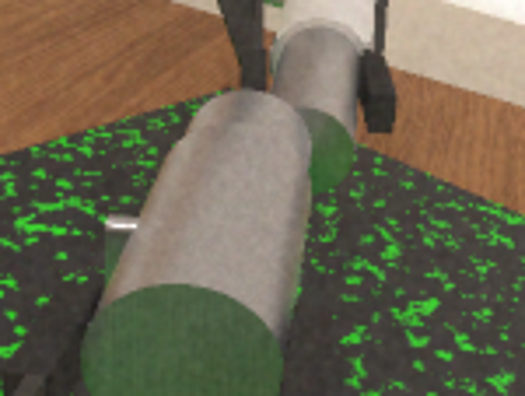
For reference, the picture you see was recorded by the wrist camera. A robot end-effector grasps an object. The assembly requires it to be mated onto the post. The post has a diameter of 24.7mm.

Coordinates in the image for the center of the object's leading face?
[249, 146]
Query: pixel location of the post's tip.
[304, 152]
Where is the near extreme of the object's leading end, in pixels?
[261, 91]
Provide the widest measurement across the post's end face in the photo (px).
99 px
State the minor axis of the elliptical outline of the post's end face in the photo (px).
87 px
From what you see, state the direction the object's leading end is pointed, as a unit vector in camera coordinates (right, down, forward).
[-0.01, -0.37, 0.93]
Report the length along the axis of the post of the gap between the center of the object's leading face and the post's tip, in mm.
1 mm
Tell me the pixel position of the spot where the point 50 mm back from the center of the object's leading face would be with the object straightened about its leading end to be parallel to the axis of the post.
[213, 266]
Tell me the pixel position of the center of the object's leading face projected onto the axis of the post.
[303, 154]
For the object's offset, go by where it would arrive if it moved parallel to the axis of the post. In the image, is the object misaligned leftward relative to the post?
Yes
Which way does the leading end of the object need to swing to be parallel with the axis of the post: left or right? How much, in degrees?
0 degrees
